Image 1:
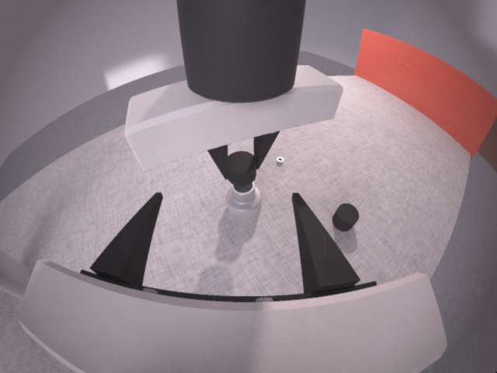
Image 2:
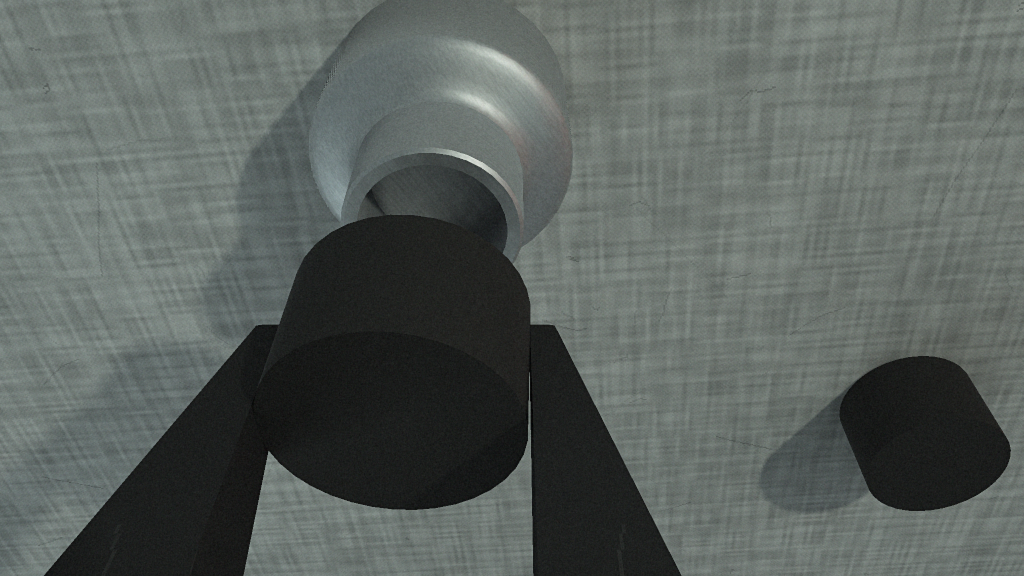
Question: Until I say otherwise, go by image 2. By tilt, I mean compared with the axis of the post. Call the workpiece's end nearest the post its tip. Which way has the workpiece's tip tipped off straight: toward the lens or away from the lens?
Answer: Toward the lens, by 4°.

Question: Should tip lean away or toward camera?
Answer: away

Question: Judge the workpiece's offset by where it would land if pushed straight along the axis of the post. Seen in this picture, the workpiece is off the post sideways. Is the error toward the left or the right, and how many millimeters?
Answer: Toward the left, 1.1 mm

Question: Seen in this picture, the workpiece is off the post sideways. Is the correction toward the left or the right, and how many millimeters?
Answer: Toward the right, 1.1 mm

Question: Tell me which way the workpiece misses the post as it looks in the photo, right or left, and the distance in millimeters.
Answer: Left, 1.1 millimeters
